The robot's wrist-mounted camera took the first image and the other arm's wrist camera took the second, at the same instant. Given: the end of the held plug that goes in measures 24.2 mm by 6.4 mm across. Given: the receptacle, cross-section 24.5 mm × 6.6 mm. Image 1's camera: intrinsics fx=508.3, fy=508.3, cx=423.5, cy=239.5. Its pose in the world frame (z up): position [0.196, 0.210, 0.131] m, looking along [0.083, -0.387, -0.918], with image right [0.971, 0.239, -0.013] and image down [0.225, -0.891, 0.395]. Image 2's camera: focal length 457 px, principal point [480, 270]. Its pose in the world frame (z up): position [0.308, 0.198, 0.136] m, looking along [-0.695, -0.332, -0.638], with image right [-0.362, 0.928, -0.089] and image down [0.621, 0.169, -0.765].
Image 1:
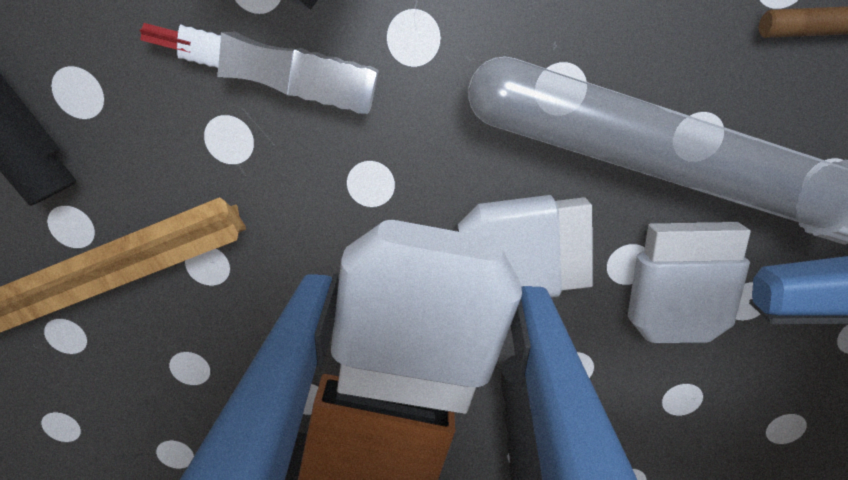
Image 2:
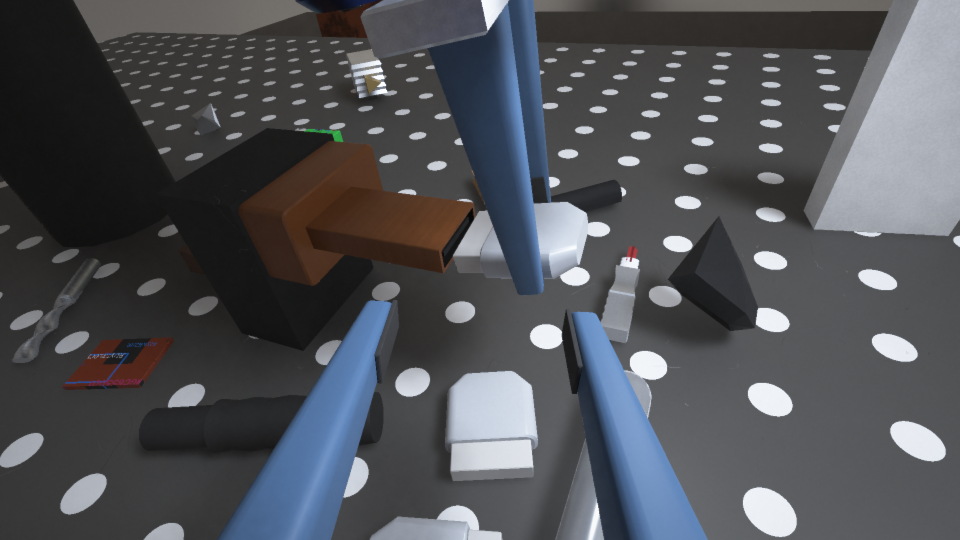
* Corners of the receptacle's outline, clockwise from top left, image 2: [472, 206], [474, 223], [444, 268], [441, 251]
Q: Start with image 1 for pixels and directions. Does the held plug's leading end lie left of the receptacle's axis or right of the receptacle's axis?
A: Right
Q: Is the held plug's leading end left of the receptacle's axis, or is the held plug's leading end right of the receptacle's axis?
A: Right
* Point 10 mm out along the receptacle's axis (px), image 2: [489, 241]
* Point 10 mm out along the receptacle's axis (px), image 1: [398, 361]
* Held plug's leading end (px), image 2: [469, 240]
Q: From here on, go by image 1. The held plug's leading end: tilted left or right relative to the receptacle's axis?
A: Right
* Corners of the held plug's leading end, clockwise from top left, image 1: [342, 367], [466, 387], [467, 414], [336, 393]
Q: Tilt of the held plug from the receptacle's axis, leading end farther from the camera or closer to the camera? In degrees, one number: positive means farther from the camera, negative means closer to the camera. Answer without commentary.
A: +10.0
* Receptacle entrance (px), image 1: [387, 402]
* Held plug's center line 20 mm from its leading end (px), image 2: [532, 239]
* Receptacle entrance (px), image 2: [459, 236]
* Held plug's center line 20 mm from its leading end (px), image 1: [423, 310]
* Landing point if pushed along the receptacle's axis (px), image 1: [398, 408]
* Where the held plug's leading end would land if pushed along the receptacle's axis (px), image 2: [455, 238]
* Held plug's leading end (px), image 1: [403, 390]
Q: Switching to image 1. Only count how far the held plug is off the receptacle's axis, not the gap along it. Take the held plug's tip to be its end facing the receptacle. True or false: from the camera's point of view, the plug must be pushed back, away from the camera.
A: True
